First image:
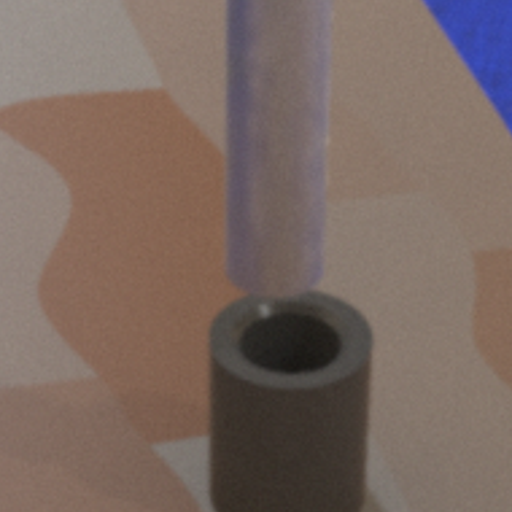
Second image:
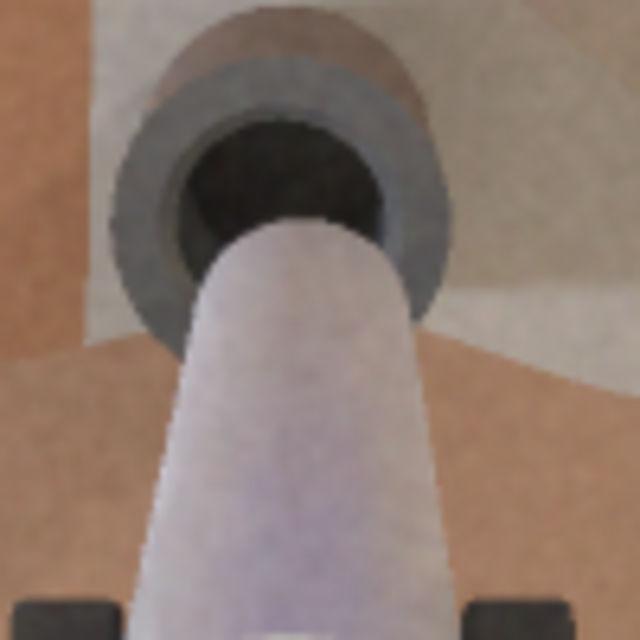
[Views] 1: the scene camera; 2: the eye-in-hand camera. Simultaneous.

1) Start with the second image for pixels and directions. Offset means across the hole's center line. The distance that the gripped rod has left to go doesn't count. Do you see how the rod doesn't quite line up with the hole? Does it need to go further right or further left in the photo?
It needs to go further left.

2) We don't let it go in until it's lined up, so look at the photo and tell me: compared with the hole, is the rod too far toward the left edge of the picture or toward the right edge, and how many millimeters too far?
Toward the right edge, 3 mm

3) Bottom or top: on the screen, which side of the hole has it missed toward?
bottom

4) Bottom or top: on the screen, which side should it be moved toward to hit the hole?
top

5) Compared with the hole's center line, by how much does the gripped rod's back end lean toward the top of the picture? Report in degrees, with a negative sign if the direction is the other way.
0.0
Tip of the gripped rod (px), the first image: (274, 268)
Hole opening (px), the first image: (290, 337)
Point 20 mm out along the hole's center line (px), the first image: (292, 269)
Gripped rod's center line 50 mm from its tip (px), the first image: (277, 83)
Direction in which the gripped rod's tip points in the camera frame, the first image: [-0.01, 0.80, 0.60]
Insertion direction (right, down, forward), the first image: [-0.01, 0.80, 0.60]
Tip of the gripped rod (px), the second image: (302, 325)
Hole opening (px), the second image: (280, 228)
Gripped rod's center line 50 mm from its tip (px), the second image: (298, 474)
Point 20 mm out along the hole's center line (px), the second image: (277, 268)
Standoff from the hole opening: 23 mm
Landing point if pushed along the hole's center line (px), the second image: (304, 275)
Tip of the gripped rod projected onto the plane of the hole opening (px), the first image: (273, 348)
